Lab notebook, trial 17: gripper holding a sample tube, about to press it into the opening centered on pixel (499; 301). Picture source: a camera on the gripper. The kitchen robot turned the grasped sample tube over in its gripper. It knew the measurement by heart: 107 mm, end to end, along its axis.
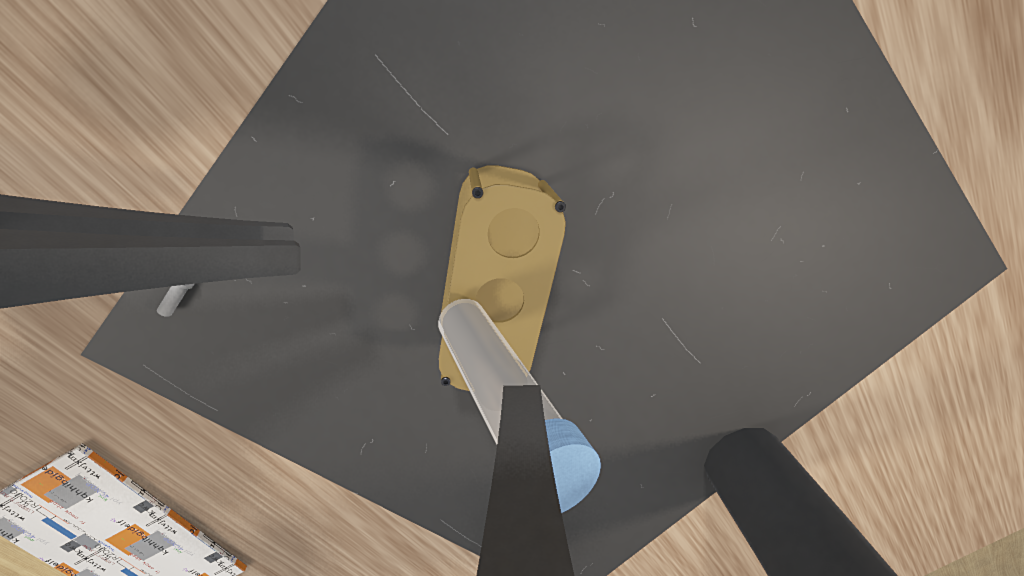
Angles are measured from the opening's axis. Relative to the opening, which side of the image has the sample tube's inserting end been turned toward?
Left
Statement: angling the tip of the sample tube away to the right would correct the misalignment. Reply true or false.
true
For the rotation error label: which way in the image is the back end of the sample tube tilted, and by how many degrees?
Right, 15°
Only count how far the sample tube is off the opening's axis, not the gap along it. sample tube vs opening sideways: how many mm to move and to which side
20 mm, right
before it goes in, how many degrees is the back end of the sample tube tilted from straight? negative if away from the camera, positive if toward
-2°
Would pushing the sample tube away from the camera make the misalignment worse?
Yes
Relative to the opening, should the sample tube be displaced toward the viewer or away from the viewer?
Toward the viewer
